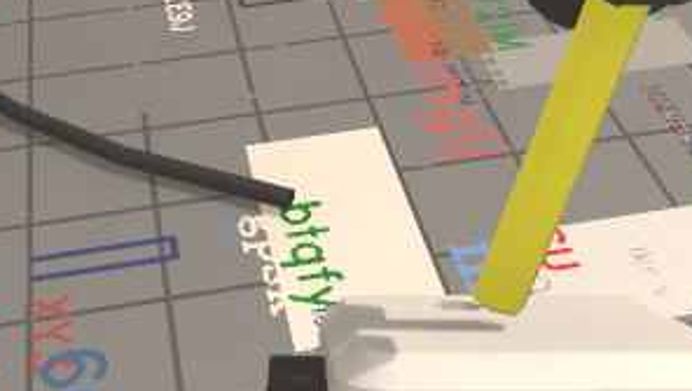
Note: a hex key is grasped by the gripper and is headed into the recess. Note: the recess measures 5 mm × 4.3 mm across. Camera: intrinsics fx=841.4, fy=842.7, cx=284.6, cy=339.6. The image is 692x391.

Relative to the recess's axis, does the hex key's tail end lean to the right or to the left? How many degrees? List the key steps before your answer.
Tip at (496, 304)
20 mm back along its center line: (596, 58)
If it were straight, that would be at (512, 47)
The difference has a component of 80.7 px to the right
At about 14.09 px/mm, that's 80.7 / 14.09 = 5.7 mm
Its tail end leans asin(5.7 / 20) = 17° that way, so its tip points to the left
=> Right, 17°

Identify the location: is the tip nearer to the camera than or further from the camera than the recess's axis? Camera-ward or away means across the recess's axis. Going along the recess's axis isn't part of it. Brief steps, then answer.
Tip at (496, 304), recess at (458, 305)
Gap along the axis ≈ 1.9 mm
Pushed straight in, it lands at (495, 326)
Its miss has a component of 19.0 px nearer to the camera
Scale that way ≈ 2.29 px/mm
Offset = 19.0 / 2.29 = 8.3 mm
=> Nearer

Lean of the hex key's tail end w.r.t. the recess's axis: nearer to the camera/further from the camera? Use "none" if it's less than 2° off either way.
Nearer

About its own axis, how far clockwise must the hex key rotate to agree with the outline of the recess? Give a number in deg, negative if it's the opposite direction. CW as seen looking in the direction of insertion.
3
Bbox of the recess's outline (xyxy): [432, 301, 484, 310]
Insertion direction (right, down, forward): [0.00, 0.97, 0.24]
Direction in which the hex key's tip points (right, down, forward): [-0.24, 0.86, 0.46]
